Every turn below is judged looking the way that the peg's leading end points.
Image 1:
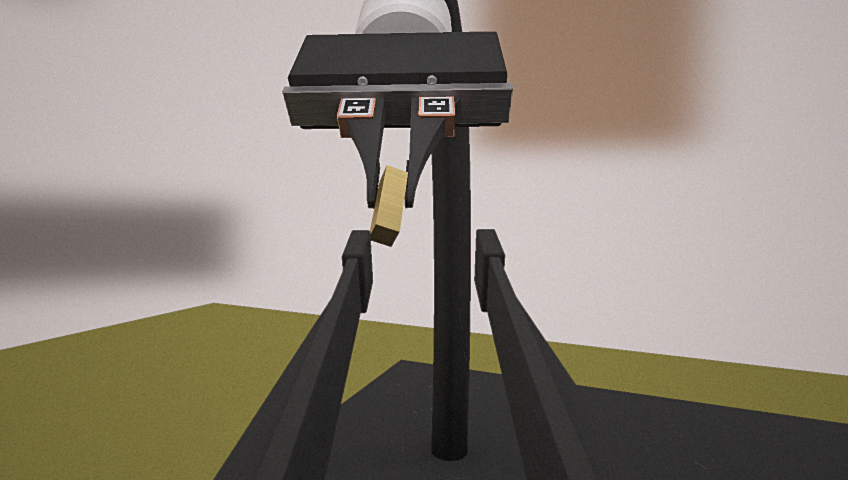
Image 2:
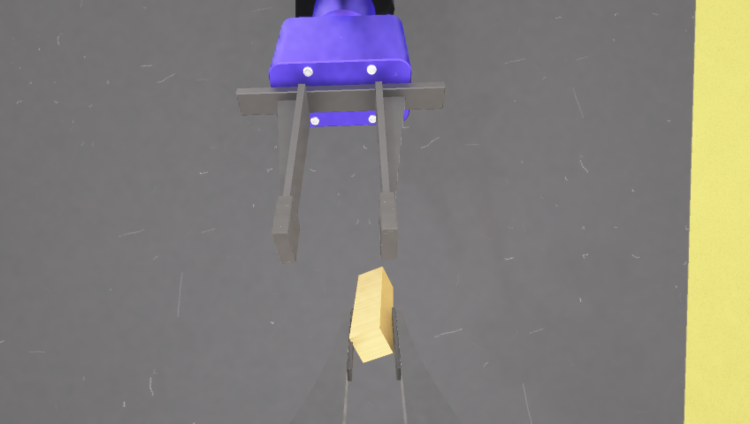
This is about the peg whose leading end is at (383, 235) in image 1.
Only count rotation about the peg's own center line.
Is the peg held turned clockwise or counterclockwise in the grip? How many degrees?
Counterclockwise, 24°
